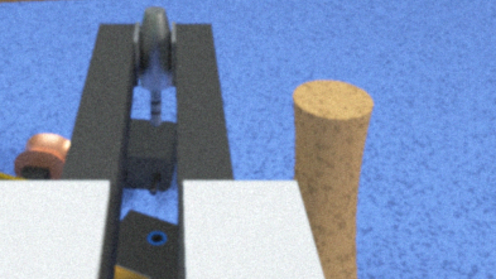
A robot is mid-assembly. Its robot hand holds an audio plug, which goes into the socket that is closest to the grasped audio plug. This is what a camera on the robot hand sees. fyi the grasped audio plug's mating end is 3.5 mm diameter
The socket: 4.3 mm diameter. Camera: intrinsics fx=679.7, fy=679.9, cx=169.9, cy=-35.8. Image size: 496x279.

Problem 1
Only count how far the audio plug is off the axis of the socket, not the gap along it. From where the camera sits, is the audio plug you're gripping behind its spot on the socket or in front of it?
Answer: In front

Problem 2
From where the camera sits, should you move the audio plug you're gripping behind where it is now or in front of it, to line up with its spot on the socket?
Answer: Behind

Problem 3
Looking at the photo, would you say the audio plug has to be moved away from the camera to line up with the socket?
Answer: Yes
